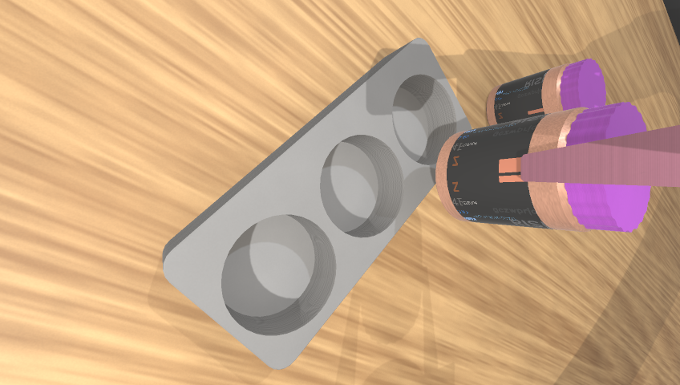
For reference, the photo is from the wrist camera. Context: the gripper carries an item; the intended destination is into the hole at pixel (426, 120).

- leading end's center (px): (464, 176)
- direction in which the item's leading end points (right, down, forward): [-0.51, 0.00, 0.86]
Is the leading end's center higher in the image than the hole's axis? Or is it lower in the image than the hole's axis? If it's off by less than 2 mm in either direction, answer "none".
lower
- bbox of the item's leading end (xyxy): [435, 135, 488, 217]
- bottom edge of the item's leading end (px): (469, 216)
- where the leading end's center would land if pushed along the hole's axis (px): (428, 178)
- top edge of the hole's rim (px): (420, 74)
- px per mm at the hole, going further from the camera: 1.0
